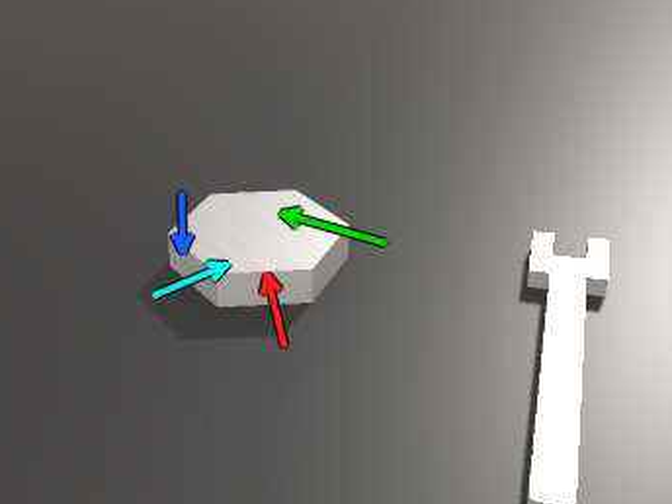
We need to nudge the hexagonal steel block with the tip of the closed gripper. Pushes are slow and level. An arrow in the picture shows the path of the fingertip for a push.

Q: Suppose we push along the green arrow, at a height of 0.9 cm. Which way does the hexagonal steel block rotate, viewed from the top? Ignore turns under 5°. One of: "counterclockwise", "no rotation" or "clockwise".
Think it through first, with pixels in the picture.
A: The push goes from [383, 242] to [282, 213].
In the picture, it goes mostly left.
The center of mass is at [258, 245].
The push's line passes above the center of mass.
Pushing left, above the center of mass, turns it counterclockwise.
Answer: counterclockwise
